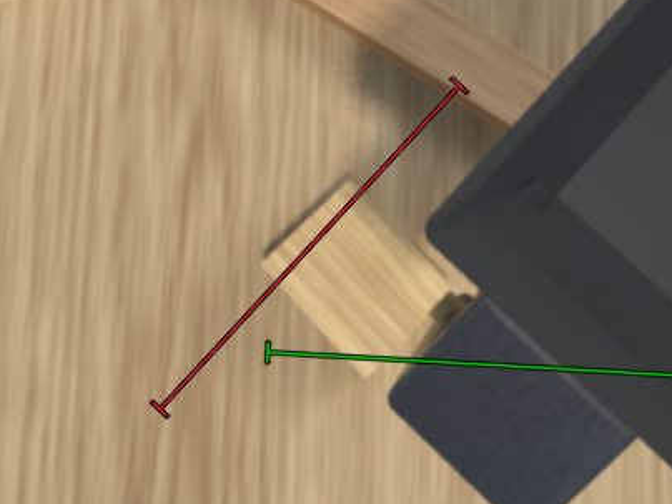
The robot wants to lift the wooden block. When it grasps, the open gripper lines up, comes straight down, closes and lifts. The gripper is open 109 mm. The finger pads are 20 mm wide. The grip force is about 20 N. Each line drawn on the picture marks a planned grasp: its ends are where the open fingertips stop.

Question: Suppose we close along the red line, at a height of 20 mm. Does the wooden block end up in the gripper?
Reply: No
